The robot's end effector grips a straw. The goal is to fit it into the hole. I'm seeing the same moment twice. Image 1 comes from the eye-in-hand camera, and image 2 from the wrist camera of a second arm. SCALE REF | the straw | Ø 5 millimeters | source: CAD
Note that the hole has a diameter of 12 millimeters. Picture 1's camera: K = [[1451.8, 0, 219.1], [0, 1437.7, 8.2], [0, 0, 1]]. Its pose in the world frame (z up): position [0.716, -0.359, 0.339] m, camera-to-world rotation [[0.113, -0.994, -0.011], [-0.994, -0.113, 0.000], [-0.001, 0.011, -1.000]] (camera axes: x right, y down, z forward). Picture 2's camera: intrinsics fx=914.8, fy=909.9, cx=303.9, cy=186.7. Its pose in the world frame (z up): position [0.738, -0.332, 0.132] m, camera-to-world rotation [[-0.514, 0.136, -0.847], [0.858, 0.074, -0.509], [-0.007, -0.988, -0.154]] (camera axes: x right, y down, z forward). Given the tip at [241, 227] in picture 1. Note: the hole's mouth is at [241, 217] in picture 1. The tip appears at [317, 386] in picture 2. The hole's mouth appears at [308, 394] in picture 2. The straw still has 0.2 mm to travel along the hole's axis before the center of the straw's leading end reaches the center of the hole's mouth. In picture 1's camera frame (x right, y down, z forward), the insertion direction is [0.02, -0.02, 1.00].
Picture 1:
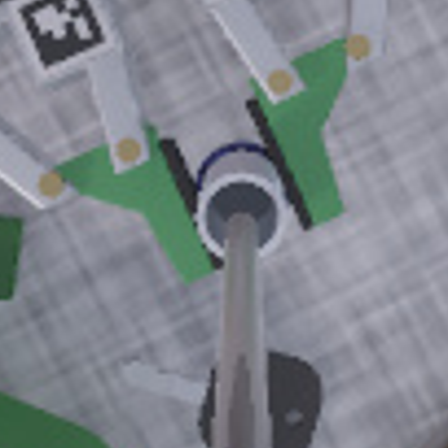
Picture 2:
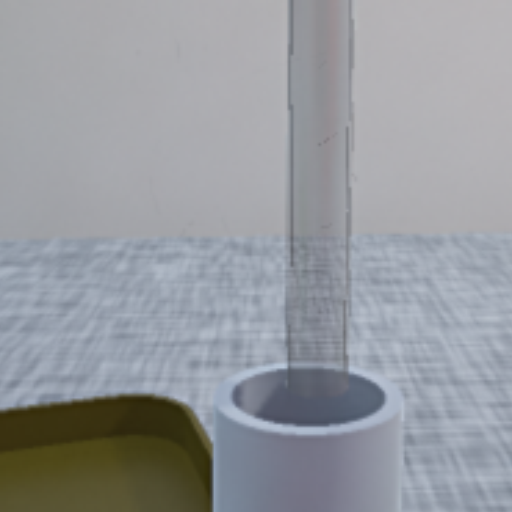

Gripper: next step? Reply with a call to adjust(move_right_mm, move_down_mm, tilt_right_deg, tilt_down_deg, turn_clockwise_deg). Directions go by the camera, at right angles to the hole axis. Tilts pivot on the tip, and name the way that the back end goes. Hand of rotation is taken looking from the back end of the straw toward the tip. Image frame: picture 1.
adjust(0.1, -1.5, 0, 0, 0)
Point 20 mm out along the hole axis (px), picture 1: [241, 239]
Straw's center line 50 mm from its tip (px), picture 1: [241, 293]
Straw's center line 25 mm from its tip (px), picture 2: [320, 67]
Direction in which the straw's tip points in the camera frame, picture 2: [-0.01, 0.99, 0.15]
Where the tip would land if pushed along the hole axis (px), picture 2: [317, 388]
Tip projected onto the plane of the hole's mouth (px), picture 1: [241, 227]
